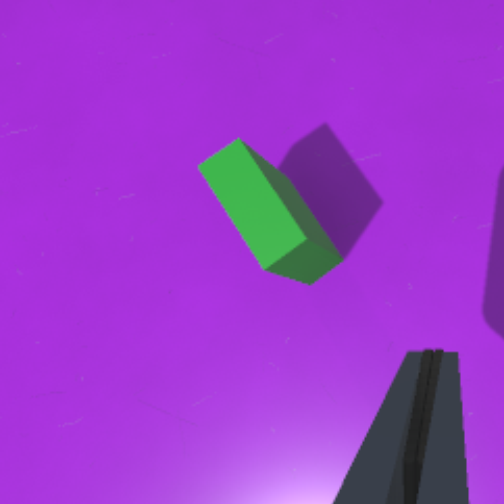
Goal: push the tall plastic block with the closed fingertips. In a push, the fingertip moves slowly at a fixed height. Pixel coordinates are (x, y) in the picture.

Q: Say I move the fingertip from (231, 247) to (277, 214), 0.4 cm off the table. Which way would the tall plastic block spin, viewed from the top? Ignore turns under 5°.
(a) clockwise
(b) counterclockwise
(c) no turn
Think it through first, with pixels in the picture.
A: In the picture, it goes mostly right.
The center of mass is at (277, 217). Projected to the push's height, it's at (296, 229).
The push's line passes above the center of mass.
Pushing right, above the center of mass, turns it clockwise.
Answer: a
